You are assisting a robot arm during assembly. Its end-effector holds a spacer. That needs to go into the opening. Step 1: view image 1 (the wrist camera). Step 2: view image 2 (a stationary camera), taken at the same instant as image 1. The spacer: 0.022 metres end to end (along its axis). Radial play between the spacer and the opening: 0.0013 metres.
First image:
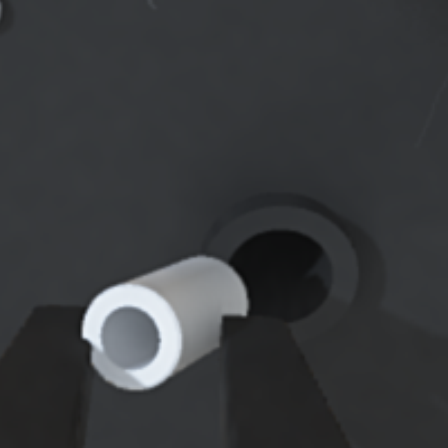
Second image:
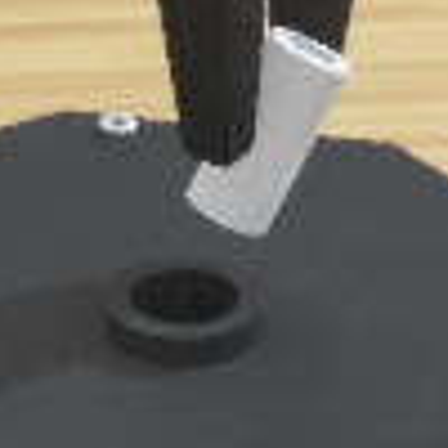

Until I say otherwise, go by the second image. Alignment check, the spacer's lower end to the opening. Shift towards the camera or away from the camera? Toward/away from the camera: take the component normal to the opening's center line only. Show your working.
The second image: tip at [226, 212], opening at [184, 296]
The first image: tip at [203, 301], opening at [279, 277]
Let g be the gap along the axis, d the offset away from the second image's camera, and s the offset to the right in the second image
s ≈ 4.8 mm
In the second image it looks 9.7 mm out along the axis: 0.87 g + 0.5 d - 0.01 s = 9.7
In the first image it looks -8.8 mm across the axis (right is positive): -0.94 d - 0.34 s = -8.8
Solving: g = 6.8 mm, d = 7.6 mm
So: Towards
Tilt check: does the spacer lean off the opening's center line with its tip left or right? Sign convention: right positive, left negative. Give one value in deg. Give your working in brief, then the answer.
Tip at [226, 212]
20 mm back along its center line: [305, 61]
If it were straight, that would be at [228, 52]
The difference has a component of 78.1 px right
At about 8.92 px/mm, that's 78.1 / 8.92 = 8.8 mm
Its tail end leans asin(8.8 / 20) = 26° that way, so its tip points left
So: -26
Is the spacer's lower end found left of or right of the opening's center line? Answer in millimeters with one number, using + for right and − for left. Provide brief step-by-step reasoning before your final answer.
Tip at [226, 212], opening at [184, 296]
Gap along the axis ≈ 6.9 mm
Pushed straight in, it lands at [225, 264]
Its miss has a component of 40.8 px right
Scale that way ≈ 8.59 px/mm
Offset = 40.8 / 8.59 = 4.7 mm
So: +4.7
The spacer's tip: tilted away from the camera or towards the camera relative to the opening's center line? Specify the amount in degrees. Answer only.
Towards, 9 degrees
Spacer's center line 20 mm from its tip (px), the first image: [136, 335]
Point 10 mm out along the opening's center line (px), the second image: [184, 219]
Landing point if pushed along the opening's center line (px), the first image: [203, 272]
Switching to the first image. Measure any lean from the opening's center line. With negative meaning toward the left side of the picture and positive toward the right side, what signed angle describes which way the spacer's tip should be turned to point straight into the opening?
-18°
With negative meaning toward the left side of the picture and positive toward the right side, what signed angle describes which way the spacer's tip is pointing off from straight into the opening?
+18°
